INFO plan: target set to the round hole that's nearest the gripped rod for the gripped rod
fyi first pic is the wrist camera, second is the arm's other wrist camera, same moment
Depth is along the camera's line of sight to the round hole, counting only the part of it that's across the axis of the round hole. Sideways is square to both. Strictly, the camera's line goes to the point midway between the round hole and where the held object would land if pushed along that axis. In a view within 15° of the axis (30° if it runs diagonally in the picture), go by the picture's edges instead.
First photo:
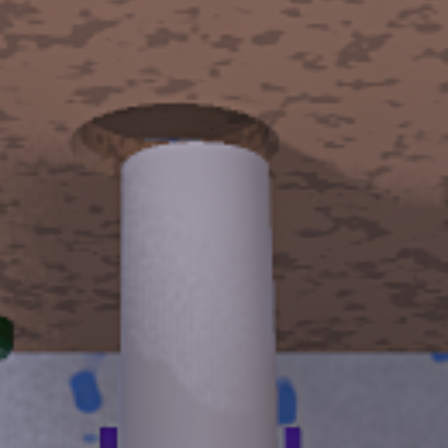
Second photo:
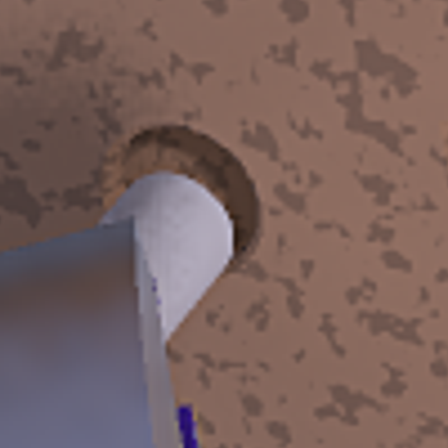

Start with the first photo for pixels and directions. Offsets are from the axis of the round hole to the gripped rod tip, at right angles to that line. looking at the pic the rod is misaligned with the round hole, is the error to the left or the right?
to the right
